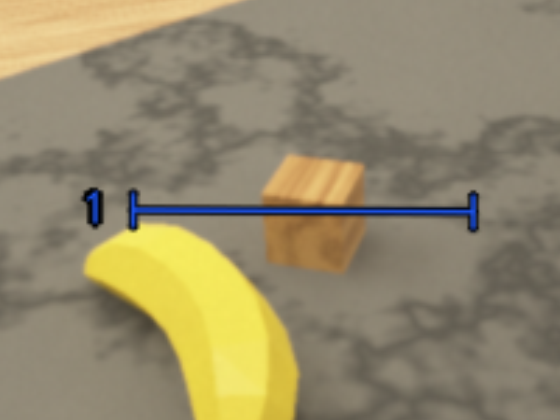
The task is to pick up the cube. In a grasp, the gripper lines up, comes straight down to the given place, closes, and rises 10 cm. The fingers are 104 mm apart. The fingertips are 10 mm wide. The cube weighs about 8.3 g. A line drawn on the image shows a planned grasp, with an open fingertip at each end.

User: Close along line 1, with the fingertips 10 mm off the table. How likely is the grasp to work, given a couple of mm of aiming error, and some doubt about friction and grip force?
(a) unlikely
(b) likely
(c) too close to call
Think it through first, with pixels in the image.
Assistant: Open fingertips: (133, 210) and (473, 211)
Way in: clear.
The fingers overlap it by 14 mm from their tips.
Width at the pads: 25 mm
Once gripped, the pads press on it about 5° from head-on.
Weight: about 8.3 g
Center of mass: (315, 213), 4 mm horizontally from the middle of where it's gripped
The pads can hold that.
Answer: b
